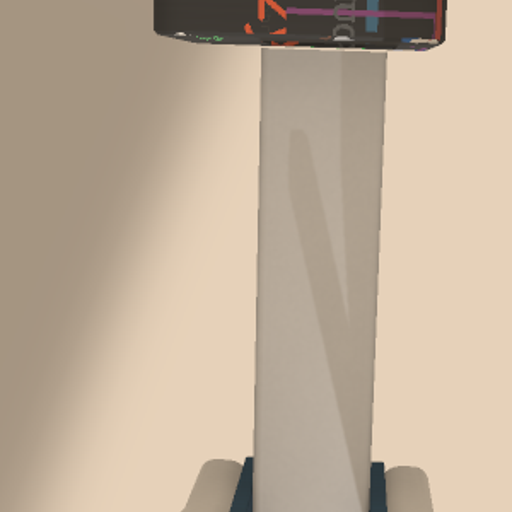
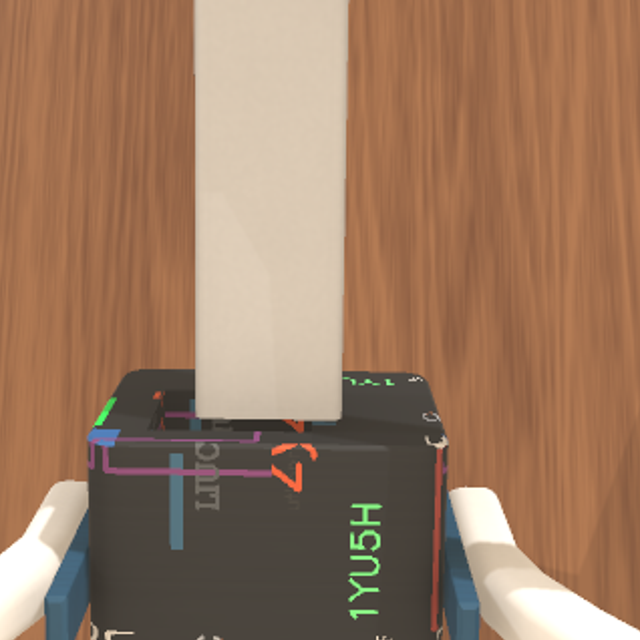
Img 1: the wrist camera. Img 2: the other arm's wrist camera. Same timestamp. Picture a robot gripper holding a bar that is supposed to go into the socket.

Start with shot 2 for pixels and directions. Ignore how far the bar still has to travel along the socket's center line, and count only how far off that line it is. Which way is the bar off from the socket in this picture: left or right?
right

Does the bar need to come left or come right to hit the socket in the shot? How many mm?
Left, 3.9 mm
